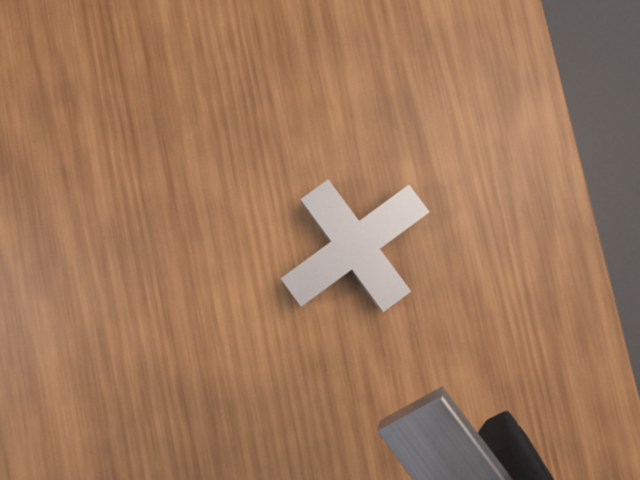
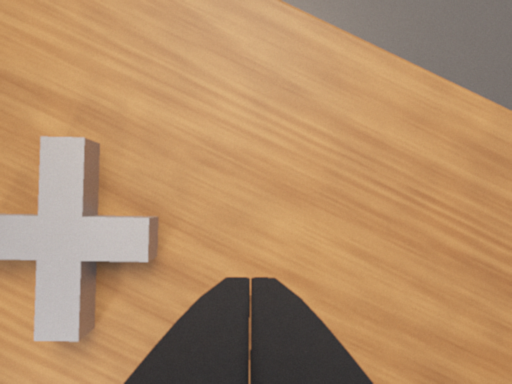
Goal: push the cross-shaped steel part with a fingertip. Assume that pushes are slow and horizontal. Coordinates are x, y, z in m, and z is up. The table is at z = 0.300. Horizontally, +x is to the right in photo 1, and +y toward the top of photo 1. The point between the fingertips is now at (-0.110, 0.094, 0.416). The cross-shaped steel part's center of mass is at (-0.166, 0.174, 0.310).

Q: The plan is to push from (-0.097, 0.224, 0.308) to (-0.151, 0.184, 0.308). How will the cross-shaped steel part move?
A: It slides along with almost no turn.
